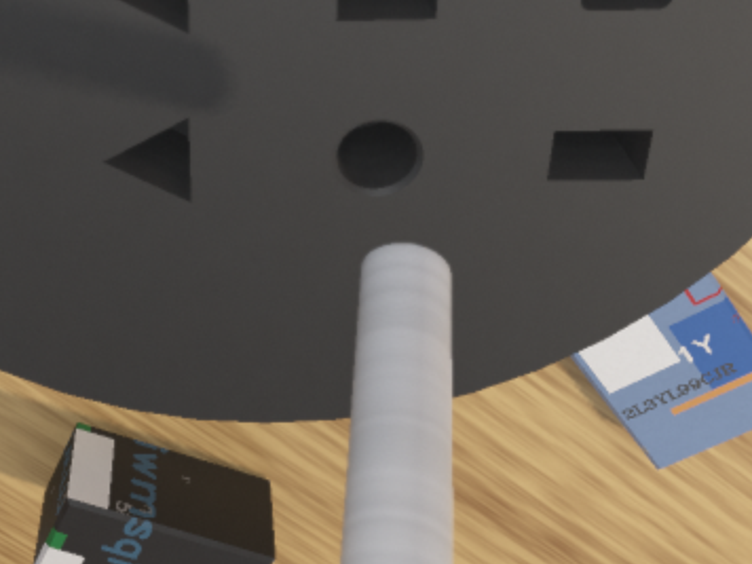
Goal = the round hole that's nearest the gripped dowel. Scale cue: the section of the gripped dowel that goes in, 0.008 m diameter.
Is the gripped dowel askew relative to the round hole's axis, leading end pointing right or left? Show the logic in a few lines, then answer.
Leading end at [405, 267]
20 mm back along its center line: [399, 467]
If it were straight, that would be at [451, 435]
The difference has a component of 59.5 px left
At about 13.19 px/mm, that's 59.5 / 13.19 = 4.5 mm
Its rear end leans asin(4.5 / 20) = 13° that way, so its leading end points right
Answer: Right

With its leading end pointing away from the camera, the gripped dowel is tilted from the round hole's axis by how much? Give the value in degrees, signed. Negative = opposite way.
-9
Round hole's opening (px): [377, 158]
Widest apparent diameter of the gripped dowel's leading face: 74 px
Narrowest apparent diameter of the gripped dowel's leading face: 47 px
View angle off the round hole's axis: 34°
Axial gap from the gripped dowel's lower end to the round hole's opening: 18.5 mm
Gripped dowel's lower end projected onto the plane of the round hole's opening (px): [376, 157]
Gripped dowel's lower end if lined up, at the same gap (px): [407, 267]
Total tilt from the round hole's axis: 16°
